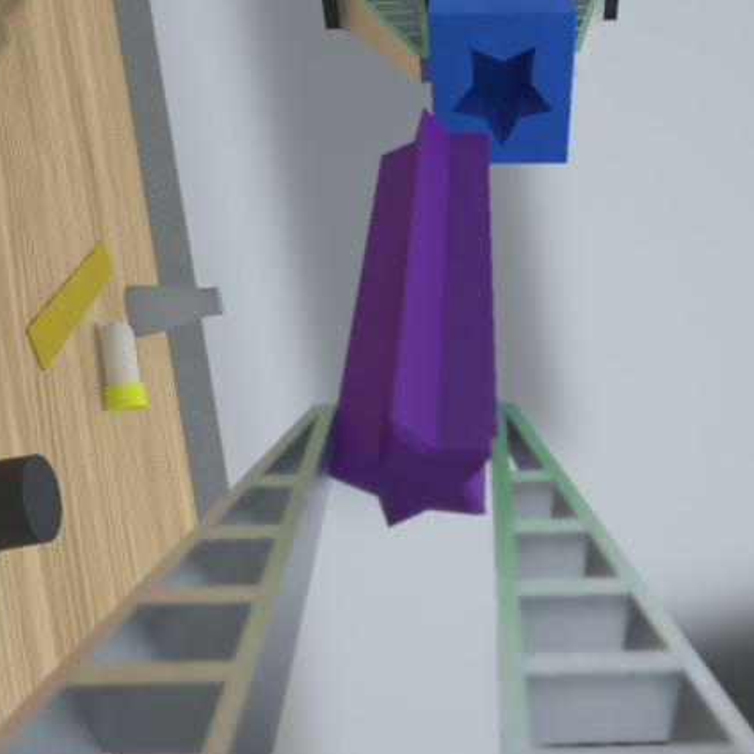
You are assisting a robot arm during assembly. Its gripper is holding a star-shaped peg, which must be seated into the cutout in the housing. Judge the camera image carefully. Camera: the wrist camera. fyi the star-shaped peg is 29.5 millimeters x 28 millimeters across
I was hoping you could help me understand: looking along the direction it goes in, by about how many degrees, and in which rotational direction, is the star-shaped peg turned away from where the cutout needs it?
25° clockwise

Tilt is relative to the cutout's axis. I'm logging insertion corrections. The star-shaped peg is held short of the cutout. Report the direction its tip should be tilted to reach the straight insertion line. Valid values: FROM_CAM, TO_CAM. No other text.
FROM_CAM

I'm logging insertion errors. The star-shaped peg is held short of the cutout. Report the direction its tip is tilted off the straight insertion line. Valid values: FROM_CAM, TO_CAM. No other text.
TO_CAM

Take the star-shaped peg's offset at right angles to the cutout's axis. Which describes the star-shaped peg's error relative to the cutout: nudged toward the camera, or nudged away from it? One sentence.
It's nudged away from the camera.

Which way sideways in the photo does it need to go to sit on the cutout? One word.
right

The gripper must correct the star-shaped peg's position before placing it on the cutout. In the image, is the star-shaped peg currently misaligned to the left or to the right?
To the left

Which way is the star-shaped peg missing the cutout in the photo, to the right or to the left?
It's missing it to the left.
